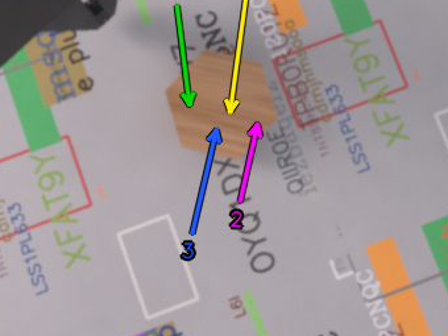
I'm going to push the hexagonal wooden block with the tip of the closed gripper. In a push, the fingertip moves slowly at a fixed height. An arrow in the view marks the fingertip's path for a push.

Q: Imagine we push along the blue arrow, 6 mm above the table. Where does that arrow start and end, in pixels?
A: From [192, 233] to [216, 130]

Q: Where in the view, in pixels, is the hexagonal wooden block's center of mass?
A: [221, 105]

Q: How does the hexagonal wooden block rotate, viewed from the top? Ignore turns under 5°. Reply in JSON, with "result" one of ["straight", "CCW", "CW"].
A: {"result": "straight"}
